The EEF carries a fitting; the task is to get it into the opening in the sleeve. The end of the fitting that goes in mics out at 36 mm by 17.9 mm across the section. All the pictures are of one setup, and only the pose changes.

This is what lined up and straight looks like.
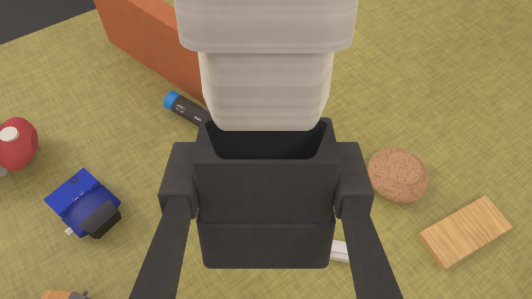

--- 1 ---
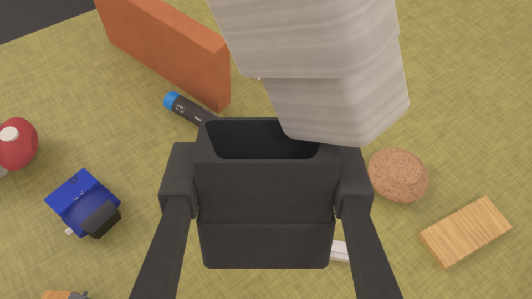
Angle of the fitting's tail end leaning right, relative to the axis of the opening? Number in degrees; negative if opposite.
-21
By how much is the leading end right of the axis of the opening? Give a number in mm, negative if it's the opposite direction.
+19.4
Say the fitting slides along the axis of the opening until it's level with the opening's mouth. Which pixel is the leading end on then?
[334, 139]
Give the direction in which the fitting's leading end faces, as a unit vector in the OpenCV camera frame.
[0.36, 0.74, 0.57]

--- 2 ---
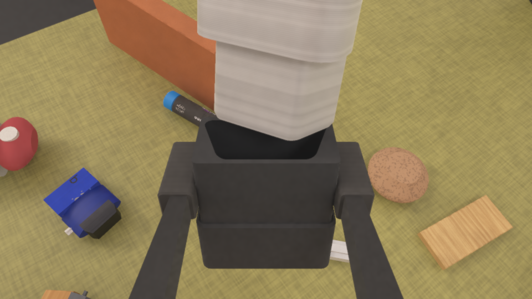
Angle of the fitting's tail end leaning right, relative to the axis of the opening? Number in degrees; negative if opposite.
+5
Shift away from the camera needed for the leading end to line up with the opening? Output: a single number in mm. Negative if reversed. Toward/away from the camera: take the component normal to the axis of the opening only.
-4.3
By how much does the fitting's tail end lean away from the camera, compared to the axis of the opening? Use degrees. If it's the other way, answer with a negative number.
+9
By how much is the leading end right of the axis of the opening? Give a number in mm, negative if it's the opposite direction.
0.0
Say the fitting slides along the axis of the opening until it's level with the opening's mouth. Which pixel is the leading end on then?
[265, 129]
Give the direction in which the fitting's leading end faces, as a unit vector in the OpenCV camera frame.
[-0.09, 0.86, 0.50]

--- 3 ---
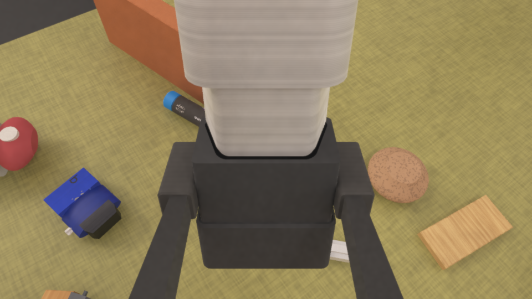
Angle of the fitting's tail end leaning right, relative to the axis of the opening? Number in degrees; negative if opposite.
0
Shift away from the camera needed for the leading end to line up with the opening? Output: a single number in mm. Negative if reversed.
-0.4
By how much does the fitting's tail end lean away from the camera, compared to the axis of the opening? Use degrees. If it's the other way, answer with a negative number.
0
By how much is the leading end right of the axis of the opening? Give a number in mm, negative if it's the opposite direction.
0.0
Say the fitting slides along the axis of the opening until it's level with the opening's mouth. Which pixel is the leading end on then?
[266, 137]
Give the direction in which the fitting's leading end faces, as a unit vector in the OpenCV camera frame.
[0.00, 0.78, 0.62]
